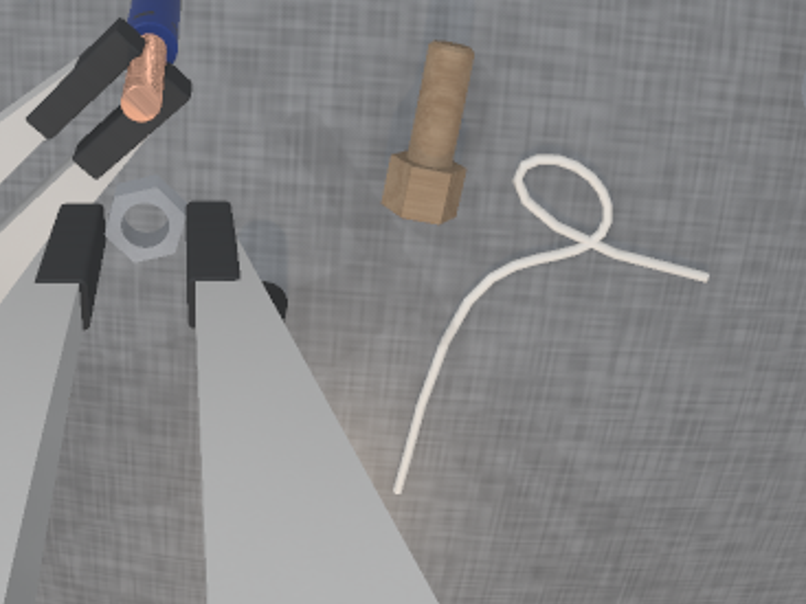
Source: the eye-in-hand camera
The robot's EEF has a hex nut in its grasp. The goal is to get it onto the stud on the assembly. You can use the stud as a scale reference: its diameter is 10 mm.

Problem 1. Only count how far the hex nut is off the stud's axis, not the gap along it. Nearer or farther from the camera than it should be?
farther
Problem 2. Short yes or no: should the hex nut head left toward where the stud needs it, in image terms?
Yes
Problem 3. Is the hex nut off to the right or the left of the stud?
It's off to the right.
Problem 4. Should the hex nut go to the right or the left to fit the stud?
It should go to the left.
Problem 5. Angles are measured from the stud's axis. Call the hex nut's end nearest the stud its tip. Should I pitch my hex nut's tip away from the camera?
No.
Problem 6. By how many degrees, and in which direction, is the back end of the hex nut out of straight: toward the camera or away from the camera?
9°, toward the camera
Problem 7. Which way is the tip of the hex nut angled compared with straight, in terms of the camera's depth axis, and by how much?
Away from the camera, 9°
